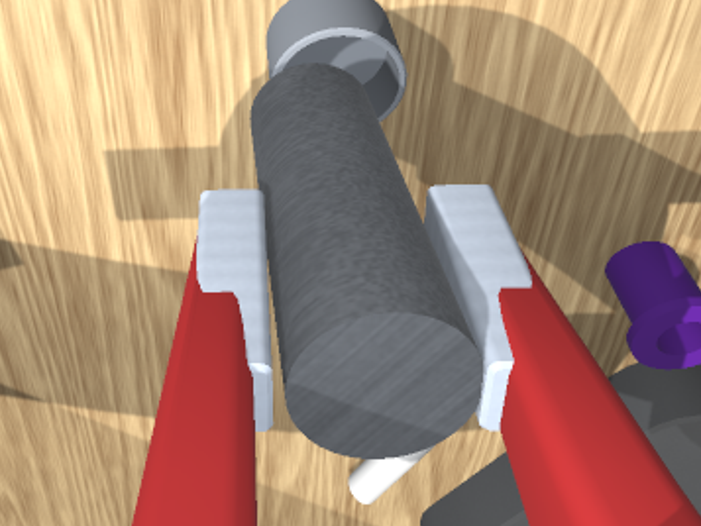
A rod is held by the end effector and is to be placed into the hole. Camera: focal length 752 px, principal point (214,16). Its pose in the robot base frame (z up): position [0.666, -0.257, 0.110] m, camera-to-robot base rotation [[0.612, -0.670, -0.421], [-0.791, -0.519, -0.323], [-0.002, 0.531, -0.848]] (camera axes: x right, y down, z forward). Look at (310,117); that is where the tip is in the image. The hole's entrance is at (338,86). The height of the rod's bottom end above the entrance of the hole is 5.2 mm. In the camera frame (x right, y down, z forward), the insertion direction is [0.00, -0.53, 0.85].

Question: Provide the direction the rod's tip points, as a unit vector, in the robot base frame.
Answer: [-0.14, -0.08, -0.99]
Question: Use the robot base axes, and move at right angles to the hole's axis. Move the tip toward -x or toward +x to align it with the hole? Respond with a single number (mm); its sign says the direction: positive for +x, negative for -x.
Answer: 4.7
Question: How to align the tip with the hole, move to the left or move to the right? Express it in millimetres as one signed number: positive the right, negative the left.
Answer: 5.3
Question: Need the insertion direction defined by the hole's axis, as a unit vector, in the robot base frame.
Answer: [0.00, 0.00, -1.00]
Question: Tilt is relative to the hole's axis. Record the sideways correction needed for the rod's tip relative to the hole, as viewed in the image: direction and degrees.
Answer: Right, 3°
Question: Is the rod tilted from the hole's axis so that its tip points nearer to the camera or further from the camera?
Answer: Further
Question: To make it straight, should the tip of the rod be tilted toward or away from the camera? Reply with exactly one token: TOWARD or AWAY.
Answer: TOWARD
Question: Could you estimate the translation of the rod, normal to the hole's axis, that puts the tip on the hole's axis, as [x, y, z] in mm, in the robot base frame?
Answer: [4.7, -2.6, 0.0]
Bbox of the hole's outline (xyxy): [278, 35, 399, 132]
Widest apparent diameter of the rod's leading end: 122 px
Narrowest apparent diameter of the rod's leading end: 104 px
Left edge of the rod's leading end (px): (251,129)
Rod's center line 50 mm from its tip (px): (384,387)
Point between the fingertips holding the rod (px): (343,215)
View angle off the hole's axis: 38°
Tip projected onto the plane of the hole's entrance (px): (307,96)
